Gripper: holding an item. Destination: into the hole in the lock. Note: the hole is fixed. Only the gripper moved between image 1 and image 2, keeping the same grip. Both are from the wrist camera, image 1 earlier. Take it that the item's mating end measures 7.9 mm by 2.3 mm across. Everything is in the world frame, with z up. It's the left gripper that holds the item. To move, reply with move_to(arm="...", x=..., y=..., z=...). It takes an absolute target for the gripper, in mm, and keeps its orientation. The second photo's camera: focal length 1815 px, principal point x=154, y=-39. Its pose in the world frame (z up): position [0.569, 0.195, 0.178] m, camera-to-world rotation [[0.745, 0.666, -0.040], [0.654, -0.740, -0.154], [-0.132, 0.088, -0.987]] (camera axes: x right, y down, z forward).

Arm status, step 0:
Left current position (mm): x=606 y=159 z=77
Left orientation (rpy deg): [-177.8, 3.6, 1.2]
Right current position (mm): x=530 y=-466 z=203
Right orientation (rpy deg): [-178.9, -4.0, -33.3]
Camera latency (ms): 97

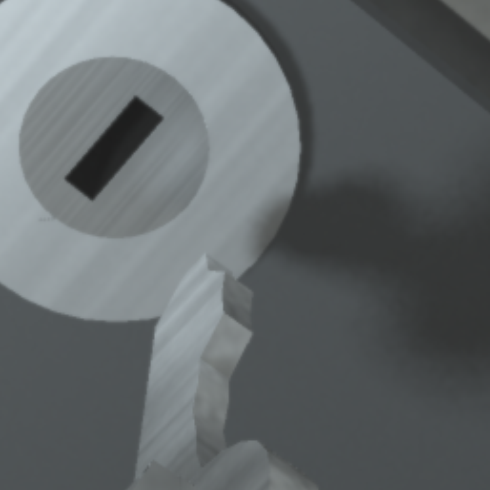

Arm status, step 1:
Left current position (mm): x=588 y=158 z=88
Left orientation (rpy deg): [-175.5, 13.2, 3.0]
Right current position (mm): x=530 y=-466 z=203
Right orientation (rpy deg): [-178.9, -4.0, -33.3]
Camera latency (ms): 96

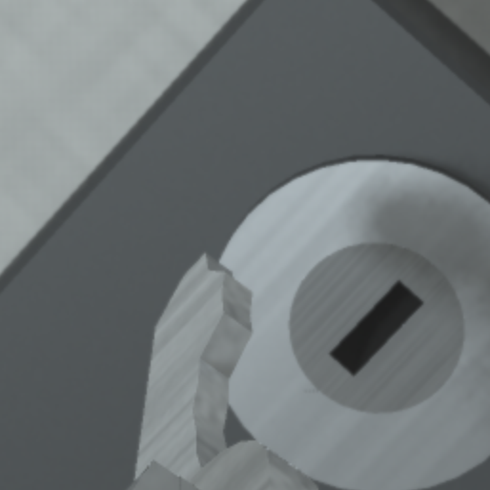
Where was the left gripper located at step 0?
x=606 y=159 z=77

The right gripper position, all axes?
x=530 y=-466 z=203

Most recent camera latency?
96 ms
